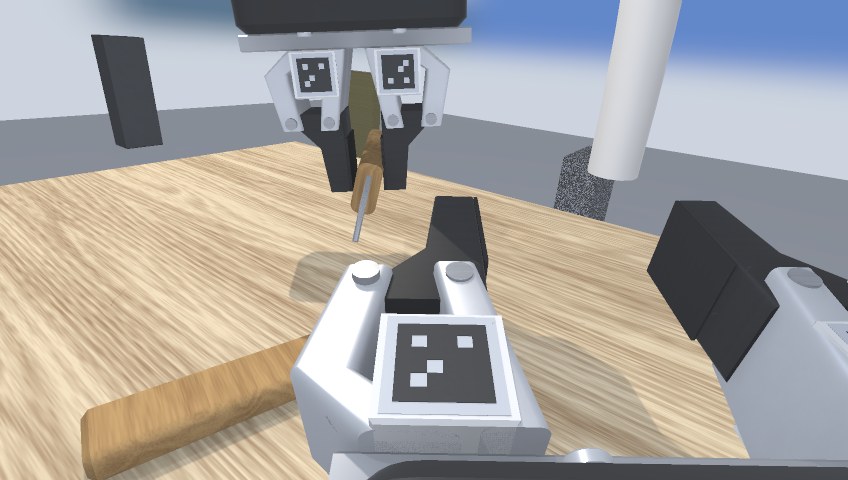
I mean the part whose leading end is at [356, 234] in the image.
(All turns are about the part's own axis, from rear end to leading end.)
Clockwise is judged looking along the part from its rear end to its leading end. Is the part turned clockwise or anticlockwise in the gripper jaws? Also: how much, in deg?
Anticlockwise, 16.4 degrees

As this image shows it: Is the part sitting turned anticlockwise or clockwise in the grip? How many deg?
Clockwise, 16.4 degrees
